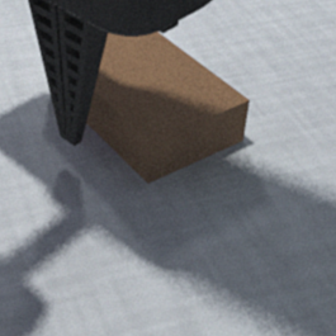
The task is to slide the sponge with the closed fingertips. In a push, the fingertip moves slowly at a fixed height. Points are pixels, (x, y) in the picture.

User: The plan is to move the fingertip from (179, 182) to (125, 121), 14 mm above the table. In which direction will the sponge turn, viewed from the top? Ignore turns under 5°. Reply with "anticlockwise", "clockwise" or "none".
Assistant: clockwise
